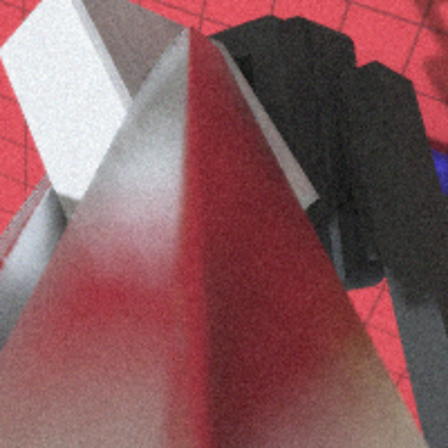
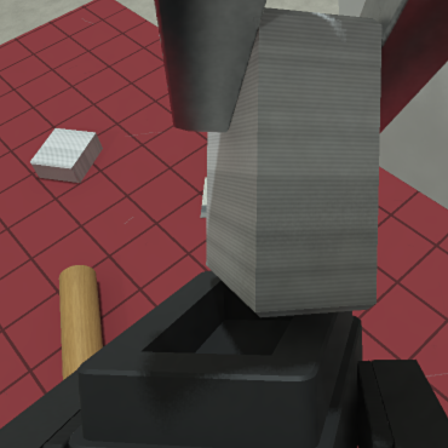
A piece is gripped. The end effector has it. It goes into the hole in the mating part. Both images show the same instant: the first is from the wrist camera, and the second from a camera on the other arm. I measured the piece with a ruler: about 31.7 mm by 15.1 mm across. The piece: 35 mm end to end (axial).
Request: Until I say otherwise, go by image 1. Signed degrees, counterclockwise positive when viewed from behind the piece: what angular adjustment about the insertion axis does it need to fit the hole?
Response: -29
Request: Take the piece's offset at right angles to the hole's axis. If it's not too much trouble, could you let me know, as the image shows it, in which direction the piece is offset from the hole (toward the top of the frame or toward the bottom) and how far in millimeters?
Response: Toward the top of the frame, 2 mm
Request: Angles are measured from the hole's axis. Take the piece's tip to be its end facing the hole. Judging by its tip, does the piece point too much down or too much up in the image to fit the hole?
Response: down
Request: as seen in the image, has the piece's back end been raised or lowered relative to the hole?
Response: it's been raised.
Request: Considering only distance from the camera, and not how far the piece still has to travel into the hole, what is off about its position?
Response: It is too close to the camera
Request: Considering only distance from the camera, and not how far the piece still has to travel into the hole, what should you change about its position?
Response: Move it farther from the camera
